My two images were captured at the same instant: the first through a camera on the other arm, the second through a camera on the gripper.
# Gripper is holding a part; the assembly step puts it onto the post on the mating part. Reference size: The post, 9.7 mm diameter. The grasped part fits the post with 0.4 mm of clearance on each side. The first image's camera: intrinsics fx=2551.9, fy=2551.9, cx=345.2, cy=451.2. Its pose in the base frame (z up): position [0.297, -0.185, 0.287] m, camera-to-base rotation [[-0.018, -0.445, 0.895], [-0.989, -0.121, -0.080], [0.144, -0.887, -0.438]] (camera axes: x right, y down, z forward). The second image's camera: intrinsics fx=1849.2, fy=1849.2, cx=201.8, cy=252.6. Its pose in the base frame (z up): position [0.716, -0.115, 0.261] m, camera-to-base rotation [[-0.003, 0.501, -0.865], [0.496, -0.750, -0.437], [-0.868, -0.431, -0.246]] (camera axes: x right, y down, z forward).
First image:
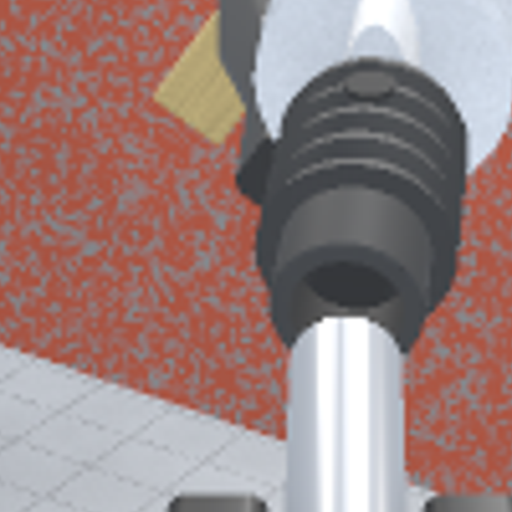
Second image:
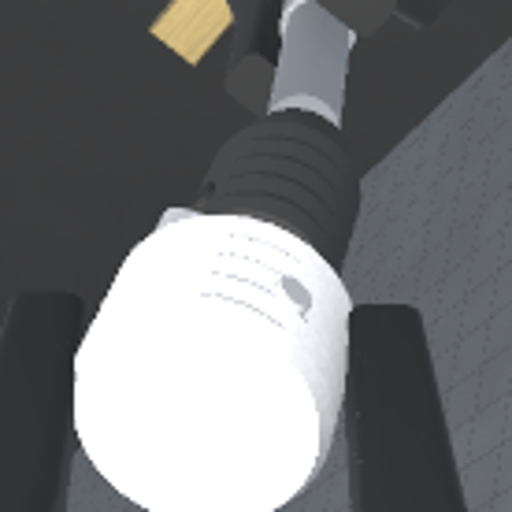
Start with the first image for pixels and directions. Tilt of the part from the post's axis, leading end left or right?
Left
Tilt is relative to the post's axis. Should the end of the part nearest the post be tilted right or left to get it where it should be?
right
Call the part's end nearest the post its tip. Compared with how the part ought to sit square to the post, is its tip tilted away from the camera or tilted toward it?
Away from the camera
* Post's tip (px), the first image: [345, 365]
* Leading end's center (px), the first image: [346, 311]
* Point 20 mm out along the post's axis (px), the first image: [345, 252]
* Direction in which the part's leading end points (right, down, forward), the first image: [-0.09, 0.59, -0.80]
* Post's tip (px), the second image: [301, 129]
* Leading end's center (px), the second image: [297, 158]
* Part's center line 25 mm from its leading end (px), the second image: [261, 250]
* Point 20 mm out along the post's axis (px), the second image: [291, 192]
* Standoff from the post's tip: 9 mm
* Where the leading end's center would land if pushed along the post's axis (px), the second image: [301, 130]
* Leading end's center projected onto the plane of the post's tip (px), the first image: [346, 365]
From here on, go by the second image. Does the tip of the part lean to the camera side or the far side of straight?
It leans to the camera side, by 3°.
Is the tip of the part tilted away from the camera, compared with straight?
No
